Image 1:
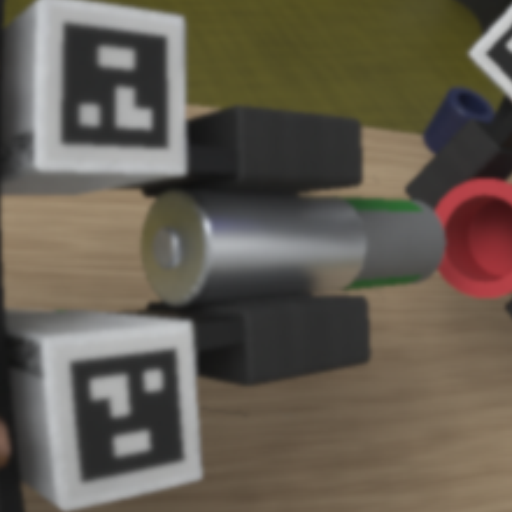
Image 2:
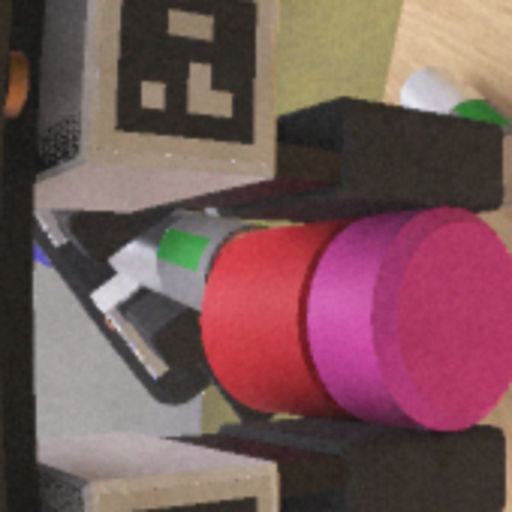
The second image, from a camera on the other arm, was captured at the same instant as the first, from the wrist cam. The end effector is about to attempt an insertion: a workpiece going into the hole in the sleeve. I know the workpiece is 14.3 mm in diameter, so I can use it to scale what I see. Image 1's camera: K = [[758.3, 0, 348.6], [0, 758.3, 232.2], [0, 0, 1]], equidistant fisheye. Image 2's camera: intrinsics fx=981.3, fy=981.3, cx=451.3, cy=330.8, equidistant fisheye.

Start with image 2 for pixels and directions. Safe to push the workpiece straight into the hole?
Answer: No. Swing the workpiece's tail end 9 degrees down in the image and 11 degrees closer to the camera, pivoting on its leading end. Move the workpiece 6 mm down in the image and 7 mm closer to the camera. Then push it straight in.
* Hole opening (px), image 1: (484, 238)
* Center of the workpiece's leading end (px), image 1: (411, 241)
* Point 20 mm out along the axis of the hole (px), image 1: (452, 240)
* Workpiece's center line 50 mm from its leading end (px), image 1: (171, 247)
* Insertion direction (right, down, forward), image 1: [0.43, -0.01, 0.90]
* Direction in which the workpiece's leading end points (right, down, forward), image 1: [0.64, 0.00, 0.77]
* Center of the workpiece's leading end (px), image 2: (255, 277)
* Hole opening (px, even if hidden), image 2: (278, 320)
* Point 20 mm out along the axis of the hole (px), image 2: (190, 321)
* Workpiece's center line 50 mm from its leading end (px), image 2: (142, 242)
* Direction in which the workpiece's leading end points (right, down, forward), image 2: [0.58, 0.18, -0.79]
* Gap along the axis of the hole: 15 mm
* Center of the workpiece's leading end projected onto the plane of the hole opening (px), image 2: (323, 273)
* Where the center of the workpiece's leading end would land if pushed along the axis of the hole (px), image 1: (438, 240)
